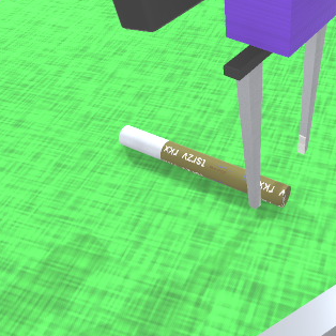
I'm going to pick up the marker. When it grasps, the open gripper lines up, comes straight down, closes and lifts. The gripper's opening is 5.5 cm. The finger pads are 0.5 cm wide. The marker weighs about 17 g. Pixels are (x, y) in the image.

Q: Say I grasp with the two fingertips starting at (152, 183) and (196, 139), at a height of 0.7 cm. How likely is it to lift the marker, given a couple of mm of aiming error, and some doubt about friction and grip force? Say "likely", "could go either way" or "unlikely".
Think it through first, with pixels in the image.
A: Way in: clear.
The fingers overlap it by 0.9 cm from their tips.
Width at the pads: 1.5 cm
Once gripped, the pads press on it about 5° from head-on.
Weight: about 17 g
Center of mass: (199, 163), 1.8 cm horizontally from the middle of where it's gripped
The pads can hold that.
Answer: likely
